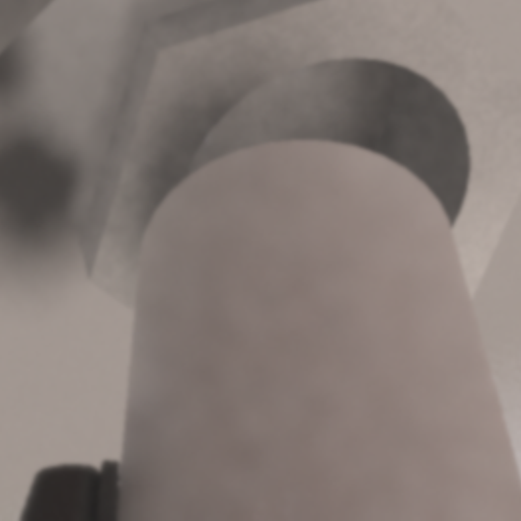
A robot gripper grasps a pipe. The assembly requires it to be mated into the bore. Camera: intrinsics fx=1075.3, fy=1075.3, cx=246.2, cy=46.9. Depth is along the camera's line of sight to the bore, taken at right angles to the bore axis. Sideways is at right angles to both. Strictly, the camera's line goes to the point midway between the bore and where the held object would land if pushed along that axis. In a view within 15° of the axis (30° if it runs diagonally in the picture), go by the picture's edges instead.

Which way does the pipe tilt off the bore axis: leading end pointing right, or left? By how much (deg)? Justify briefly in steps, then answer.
Leading end at (297, 267)
20 mm back along its center line: (311, 423)
If it were straight, that would be at (368, 401)
The difference has a component of 60.3 px left
At about 11.3 px/mm, that's 60.3 / 11.3 = 5.3 mm
Its rear end leans asin(5.3 / 20) = 15° that way, so its leading end points right
=> right, 15°
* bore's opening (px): (329, 197)
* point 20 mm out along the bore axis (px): (399, 309)
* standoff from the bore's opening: 8.8 mm
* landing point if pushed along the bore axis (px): (272, 220)
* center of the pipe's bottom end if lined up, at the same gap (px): (357, 242)
